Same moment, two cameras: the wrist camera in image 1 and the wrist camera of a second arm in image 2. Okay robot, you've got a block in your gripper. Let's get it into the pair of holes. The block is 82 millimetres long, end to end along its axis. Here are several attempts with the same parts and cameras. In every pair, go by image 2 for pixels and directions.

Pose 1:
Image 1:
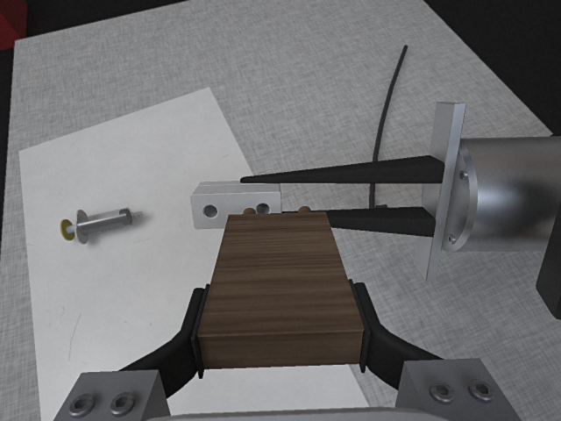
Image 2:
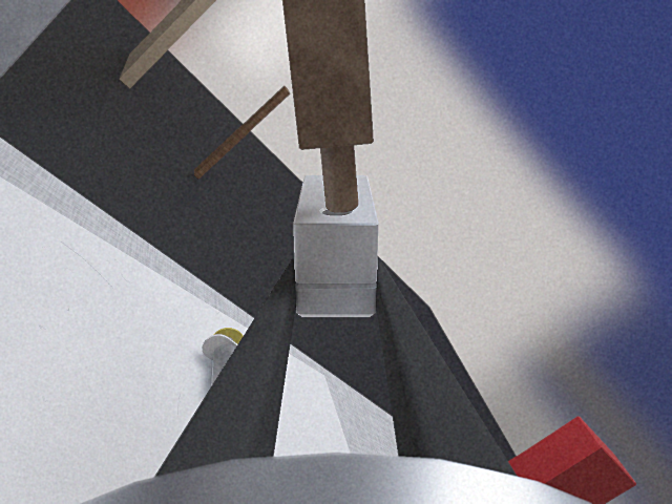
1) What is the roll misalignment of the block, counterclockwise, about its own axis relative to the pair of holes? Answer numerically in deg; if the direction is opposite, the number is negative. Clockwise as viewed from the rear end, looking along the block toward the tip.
0

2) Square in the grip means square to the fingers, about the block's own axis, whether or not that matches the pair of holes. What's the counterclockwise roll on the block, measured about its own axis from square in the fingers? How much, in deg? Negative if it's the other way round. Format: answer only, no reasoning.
0

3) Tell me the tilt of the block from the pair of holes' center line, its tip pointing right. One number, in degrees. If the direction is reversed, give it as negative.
5

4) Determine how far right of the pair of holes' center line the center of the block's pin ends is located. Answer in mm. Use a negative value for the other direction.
1.4
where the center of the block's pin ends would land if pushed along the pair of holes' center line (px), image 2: [341, 220]

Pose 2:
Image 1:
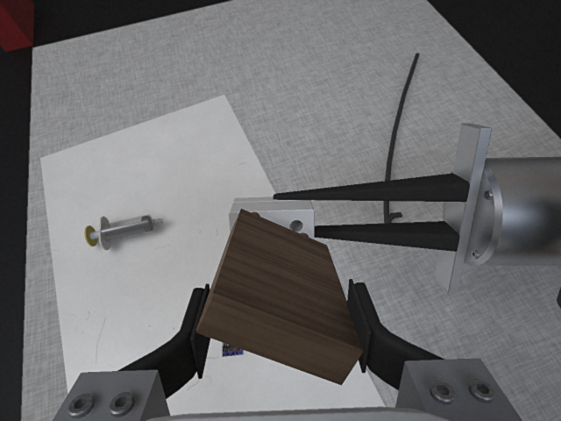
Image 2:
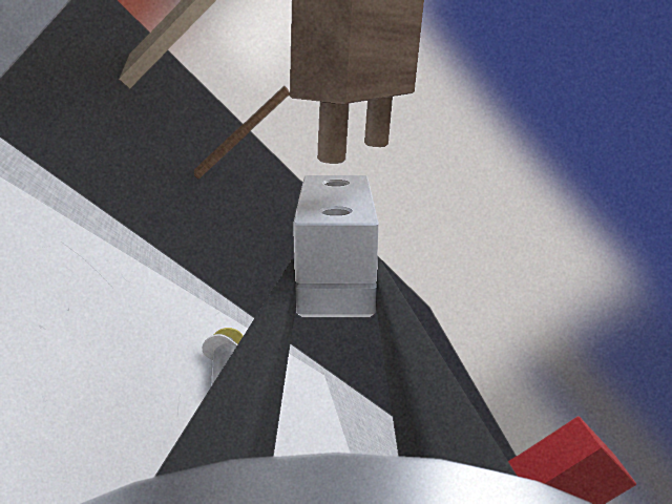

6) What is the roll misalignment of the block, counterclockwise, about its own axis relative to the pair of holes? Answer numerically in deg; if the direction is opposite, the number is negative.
-26

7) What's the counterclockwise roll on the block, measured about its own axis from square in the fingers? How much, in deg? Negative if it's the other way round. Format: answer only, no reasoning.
-26

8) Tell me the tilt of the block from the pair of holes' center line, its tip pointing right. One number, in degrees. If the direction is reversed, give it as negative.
-3

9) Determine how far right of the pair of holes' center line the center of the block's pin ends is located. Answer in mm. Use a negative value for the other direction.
4.9
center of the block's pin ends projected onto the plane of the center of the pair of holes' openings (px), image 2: [355, 199]

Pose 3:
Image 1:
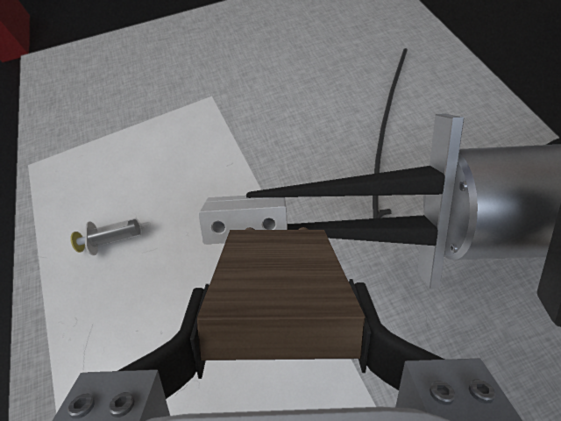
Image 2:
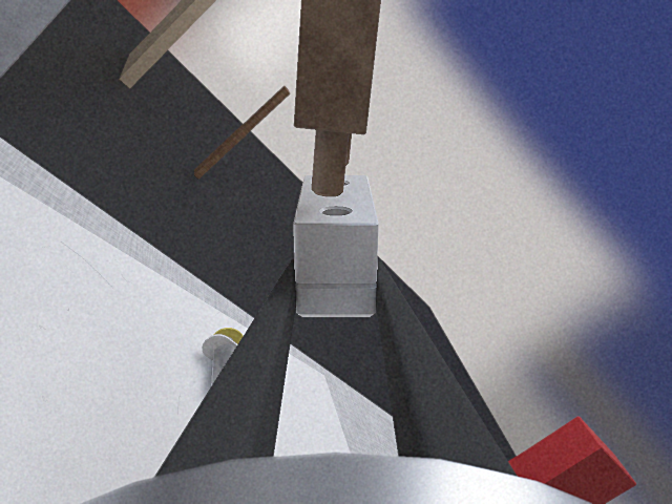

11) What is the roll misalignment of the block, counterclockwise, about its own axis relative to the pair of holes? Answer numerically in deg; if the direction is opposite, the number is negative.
-4

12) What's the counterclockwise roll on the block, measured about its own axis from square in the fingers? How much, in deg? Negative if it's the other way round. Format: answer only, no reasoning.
-2

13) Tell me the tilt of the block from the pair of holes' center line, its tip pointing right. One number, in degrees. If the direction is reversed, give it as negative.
-5

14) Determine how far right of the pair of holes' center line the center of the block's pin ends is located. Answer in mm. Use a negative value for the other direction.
-1.0
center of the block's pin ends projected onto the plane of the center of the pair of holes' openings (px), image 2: [331, 215]

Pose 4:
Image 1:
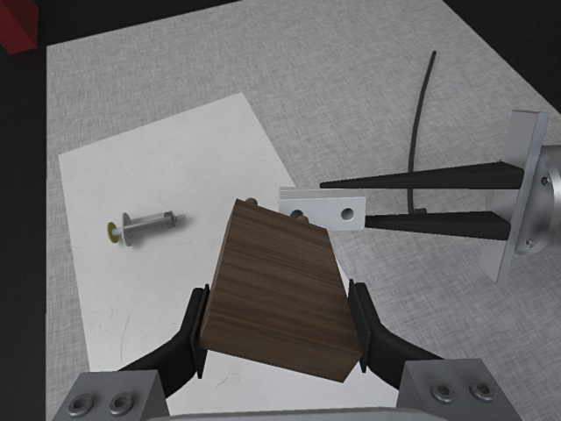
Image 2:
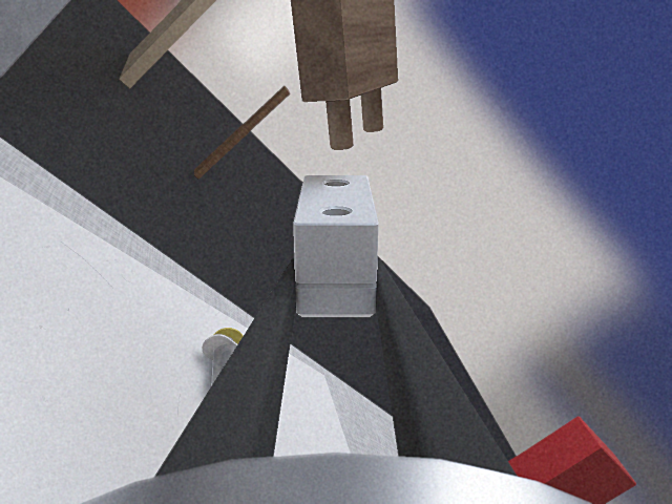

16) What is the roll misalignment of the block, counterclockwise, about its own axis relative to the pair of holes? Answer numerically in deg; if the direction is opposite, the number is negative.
-23

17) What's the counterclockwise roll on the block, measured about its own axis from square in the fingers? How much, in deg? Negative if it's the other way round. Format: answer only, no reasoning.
-23

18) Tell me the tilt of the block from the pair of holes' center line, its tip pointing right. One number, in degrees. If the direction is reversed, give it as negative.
5

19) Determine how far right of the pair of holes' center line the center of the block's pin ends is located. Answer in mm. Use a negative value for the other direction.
6.2
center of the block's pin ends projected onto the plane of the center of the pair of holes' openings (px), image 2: [358, 174]
